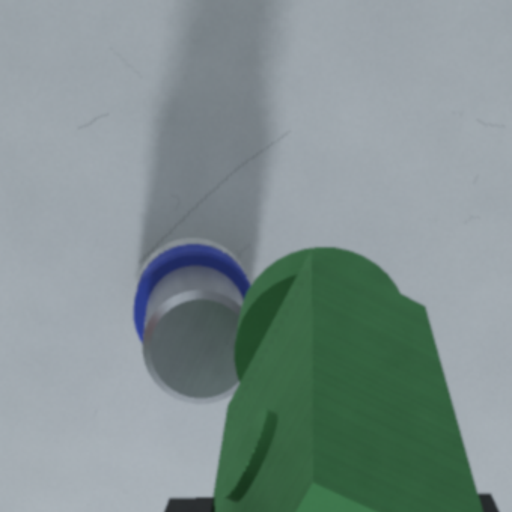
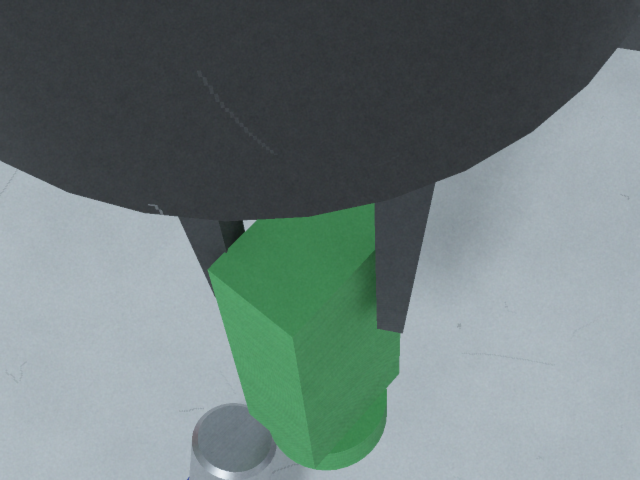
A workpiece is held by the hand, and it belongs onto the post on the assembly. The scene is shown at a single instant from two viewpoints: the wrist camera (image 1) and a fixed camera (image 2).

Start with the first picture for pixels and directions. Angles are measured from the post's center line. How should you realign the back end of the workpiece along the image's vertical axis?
Tilt it up
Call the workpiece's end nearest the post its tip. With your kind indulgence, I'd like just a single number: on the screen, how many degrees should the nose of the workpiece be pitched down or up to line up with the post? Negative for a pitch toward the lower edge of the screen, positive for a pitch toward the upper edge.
-10°
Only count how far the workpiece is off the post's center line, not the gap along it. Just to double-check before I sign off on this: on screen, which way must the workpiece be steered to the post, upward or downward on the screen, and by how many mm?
Downward, 5.1 mm
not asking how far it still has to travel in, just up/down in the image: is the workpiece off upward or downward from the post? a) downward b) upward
b
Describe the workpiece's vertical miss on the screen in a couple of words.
Too far up
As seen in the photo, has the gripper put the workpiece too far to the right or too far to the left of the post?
It has put it too far to the right.
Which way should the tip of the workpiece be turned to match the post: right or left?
Left
